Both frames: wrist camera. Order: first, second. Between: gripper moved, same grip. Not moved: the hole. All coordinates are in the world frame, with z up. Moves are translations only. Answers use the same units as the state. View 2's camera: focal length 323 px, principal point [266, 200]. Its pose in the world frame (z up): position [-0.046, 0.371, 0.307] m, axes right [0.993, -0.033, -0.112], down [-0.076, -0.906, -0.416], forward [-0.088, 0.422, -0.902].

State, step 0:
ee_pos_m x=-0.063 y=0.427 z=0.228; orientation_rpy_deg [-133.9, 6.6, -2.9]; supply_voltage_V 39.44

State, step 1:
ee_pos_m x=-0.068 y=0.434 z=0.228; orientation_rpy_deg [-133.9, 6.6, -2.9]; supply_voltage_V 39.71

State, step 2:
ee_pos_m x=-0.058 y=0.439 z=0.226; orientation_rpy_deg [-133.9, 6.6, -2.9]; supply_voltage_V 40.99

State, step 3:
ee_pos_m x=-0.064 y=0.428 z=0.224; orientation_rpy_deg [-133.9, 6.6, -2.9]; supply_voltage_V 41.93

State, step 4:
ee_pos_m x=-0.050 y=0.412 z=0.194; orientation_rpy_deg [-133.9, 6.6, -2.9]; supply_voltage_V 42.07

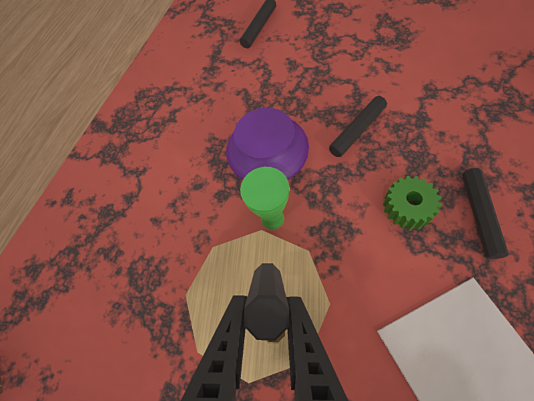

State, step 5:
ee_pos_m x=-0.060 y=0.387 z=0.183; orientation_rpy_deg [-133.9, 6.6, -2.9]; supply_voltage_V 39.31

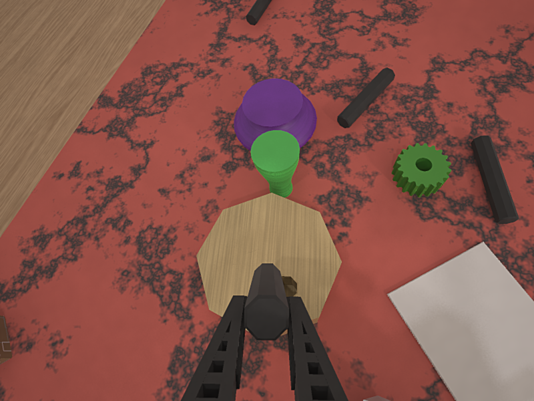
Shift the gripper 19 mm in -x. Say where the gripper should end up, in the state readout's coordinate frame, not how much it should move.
x=-0.079 y=0.387 z=0.183
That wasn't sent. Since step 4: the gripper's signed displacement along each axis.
x=-0.010 y=-0.025 z=-0.011
